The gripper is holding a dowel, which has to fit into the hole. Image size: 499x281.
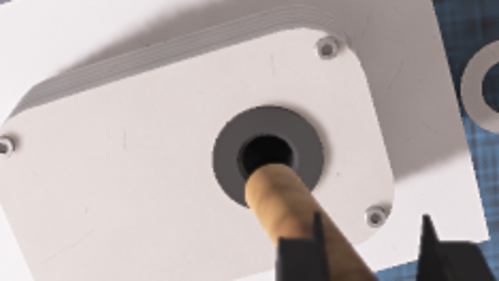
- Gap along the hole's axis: 24.7 mm
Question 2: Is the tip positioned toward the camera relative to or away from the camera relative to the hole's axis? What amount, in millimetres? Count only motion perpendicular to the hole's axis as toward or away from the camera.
Toward, 4.2 mm
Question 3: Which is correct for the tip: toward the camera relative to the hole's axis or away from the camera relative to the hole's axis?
Toward
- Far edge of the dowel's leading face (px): (273, 215)
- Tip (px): (272, 189)
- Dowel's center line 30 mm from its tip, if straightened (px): (276, 272)
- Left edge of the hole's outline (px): (242, 161)
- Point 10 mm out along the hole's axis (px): (268, 180)
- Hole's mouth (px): (268, 160)
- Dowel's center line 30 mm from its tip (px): (331, 273)
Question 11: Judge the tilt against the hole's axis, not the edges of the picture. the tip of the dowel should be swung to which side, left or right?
right
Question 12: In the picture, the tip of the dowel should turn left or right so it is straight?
right
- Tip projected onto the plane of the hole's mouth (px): (270, 140)
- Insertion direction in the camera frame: [0.00, -0.40, 0.92]
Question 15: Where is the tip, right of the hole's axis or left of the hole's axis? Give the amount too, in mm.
Right, 0.6 mm
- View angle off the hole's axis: 21°
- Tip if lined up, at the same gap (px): (269, 212)
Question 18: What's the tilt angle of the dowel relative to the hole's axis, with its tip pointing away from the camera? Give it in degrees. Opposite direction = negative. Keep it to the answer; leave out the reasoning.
-2
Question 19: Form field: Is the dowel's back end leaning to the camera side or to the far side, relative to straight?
The back end leans 2° to the far side.
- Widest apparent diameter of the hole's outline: 52 px
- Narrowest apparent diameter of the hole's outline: 48 px
